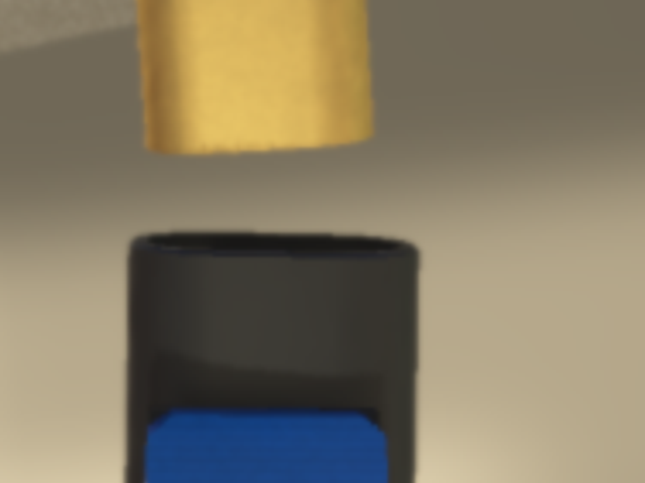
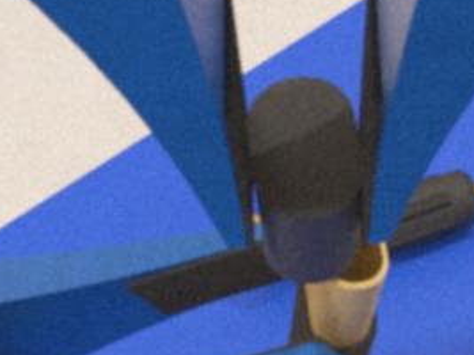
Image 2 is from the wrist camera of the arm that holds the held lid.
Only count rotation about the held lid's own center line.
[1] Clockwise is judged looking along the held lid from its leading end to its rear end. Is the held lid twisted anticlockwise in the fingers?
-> No
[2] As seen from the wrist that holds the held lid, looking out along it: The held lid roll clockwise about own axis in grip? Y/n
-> No
